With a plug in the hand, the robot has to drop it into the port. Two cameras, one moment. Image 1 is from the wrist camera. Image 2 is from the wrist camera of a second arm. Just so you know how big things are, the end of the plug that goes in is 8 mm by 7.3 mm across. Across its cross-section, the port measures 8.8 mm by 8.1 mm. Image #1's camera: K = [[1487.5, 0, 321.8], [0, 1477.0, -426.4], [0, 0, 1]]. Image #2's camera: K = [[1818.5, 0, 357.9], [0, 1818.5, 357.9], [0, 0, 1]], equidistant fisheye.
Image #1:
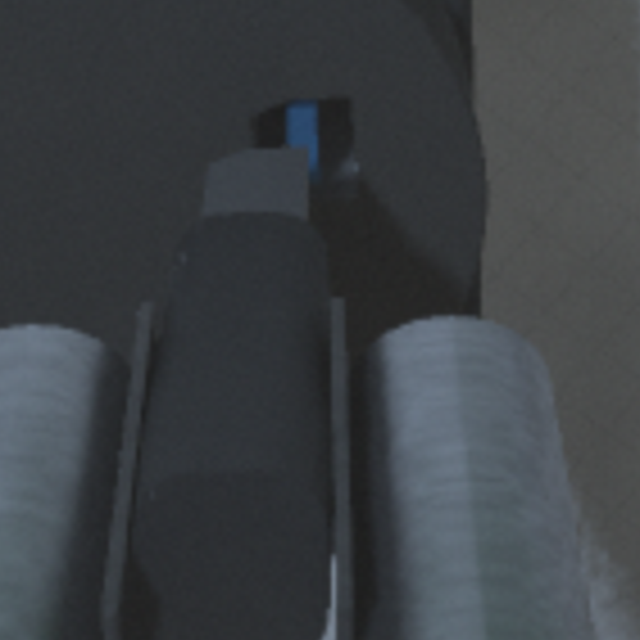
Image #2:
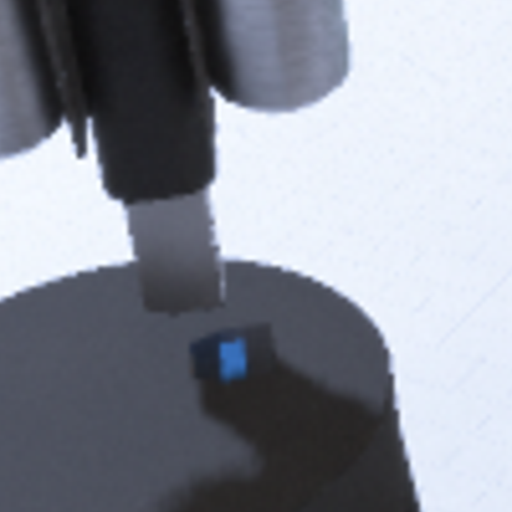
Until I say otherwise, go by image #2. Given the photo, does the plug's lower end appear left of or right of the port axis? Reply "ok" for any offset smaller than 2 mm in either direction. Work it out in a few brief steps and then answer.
Tip at x=185, y=293, port at x=231, y=353
Gap along the axis ≈ 7.0 mm
Pushed straight in, it lands at x=198, y=356
Its miss has a component of 33.5 px left
Scale that way ≈ 10.66 px/mm
Offset = 33.5 / 10.66 = 3.1 mm
=> Left
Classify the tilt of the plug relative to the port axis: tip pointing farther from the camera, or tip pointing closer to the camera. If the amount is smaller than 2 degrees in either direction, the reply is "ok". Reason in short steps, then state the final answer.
Tip at x=185, y=293
20 mm back along its center line: x=145, y=92
If it were straight, that would be at x=146, y=98
The difference has a component of 6.5 px farther from the camera
At about 4.72 px/mm, that's 6.5 / 4.72 = 1.4 mm
Its rear end leans asin(1.4 / 20) = 4° that way, so its tip points closer to the camera
=> Closer
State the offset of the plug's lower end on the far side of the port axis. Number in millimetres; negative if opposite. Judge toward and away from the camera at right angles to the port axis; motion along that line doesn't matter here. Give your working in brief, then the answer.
Image #2: tip at x=185, y=293, port at x=231, y=353
Image #1: tip at x=259, y=198, port at x=303, y=150
Let g be the gap along the axis, d the offset away from image #2's camera, and s the offset to the right in image #2
s ≈ -3.1 mm
In image #2 it looks 6.2 mm out along the axis: 0.84 g + 0.54 d + 0.01 s = 6.2
In image #1 it looks 3.3 mm out along the axis: 0.5 g - 0.86 d - 0.09 s = 3.3
Solving: g = 7.0 mm, d = 0.6 mm
=> 0.6
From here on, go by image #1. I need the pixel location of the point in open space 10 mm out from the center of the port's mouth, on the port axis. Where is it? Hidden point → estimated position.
x=302, y=225
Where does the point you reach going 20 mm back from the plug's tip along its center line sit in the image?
x=247, y=364
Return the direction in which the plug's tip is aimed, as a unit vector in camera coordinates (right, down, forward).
[0.00, -0.09, 1.00]
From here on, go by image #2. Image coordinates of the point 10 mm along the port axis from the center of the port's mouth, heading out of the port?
x=214, y=262
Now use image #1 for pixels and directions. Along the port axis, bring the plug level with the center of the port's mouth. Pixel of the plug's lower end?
x=262, y=147
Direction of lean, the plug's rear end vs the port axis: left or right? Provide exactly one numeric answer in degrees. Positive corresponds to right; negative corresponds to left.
0
